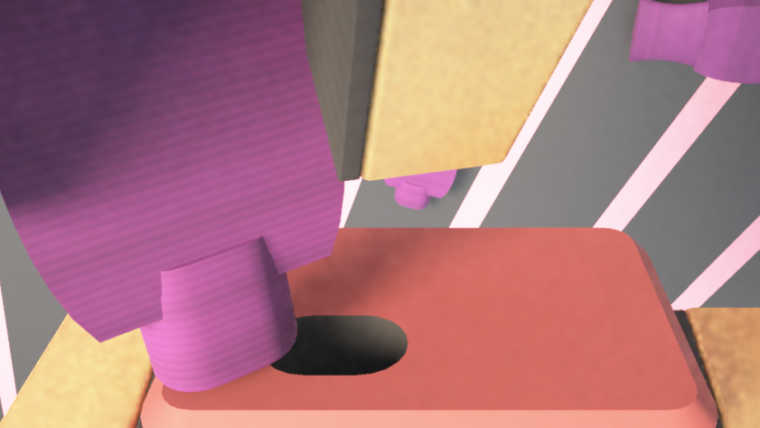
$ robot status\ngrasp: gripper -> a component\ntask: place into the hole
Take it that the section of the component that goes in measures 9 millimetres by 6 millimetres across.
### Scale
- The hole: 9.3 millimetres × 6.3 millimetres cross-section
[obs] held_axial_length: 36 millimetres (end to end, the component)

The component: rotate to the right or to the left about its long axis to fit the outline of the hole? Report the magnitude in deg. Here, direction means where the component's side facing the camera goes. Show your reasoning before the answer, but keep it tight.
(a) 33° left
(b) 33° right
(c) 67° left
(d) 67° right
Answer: Across its tip, its midline runs from [161, 379] to [290, 326]
Matched to the hole, that would run from [161, 356] to [295, 347]
So it's rolled about 33° to the right
=> a

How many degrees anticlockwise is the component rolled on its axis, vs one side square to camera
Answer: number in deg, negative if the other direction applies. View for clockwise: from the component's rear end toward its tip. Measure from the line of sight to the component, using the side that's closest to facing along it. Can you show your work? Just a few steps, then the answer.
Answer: Across its tip, its midline runs from [161, 379] to [290, 326]
Square to the camera, that would run from [159, 371] to [294, 333]
So it's rolled about 12° anticlockwise
=> 12

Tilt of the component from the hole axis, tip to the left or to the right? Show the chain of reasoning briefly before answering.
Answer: Tip at [228, 352]
20 mm back along its center line: [143, 30]
If it were straight, that would be at [178, 28]
The difference has a component of 35.6 px to the left
At about 20.99 px/mm, that's 35.6 / 20.99 = 1.7 mm
Its rear end leans asin(1.7 / 20) = 5° that way, so its tip points to the right
=> right

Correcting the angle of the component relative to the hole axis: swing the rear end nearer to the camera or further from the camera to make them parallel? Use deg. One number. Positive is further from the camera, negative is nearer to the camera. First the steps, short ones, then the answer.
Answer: If it were straight, the component would be seen about 54° from end-on
It's seen about 55° from end-on
Its rear end leans 55 - 54 = 1° further from the camera, so its tip points nearer to the camera
=> -1

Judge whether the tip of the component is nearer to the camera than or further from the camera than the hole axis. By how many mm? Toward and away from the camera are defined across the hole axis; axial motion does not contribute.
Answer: nearer, 0.1 mm
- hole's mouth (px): [335, 343]
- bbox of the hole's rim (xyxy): [261, 315, 407, 375]
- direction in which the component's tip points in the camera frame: [0.09, 0.86, 0.50]
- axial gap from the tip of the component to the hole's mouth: 0.5 mm
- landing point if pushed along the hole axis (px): [229, 358]
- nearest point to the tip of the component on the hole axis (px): [334, 337]
